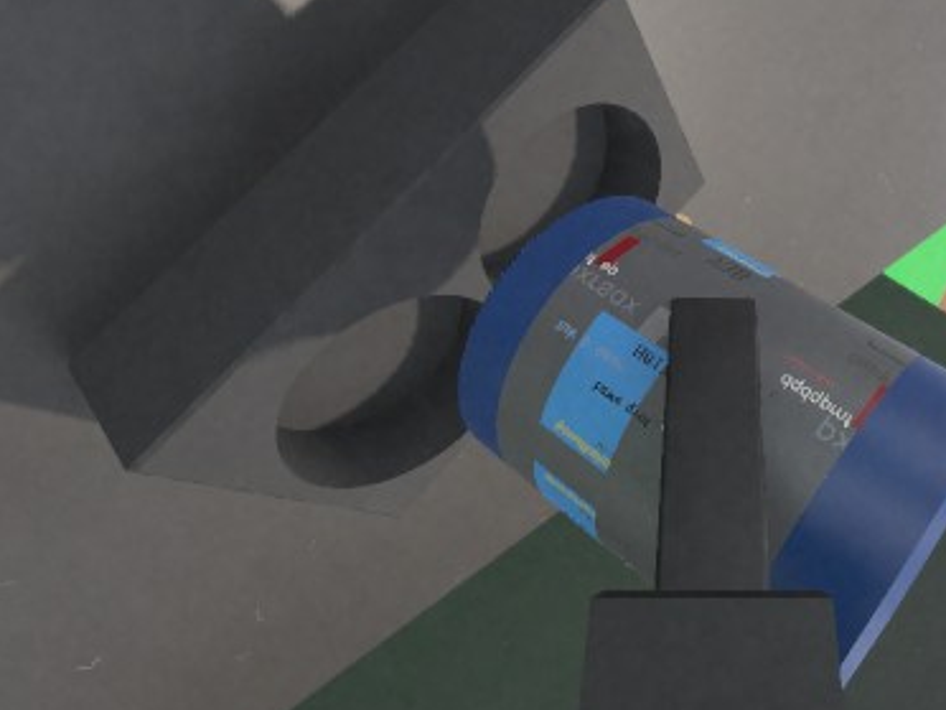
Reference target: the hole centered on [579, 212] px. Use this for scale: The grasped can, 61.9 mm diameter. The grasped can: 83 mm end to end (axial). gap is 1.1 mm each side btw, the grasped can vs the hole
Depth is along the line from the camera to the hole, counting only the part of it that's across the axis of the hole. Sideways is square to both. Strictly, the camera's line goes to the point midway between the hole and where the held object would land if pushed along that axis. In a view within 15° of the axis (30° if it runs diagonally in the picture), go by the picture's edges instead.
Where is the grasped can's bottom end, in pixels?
[573, 323]
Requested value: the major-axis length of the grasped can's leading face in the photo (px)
271
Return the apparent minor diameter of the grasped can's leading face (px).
147
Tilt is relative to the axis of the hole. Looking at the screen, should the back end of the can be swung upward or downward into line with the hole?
downward
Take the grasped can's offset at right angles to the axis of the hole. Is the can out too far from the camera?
No
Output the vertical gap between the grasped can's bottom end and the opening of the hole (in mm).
42.2
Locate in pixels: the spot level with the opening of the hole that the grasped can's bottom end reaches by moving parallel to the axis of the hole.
[464, 228]
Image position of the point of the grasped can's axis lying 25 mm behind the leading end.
[660, 383]
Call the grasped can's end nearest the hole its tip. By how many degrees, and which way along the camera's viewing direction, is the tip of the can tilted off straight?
3° toward the camera
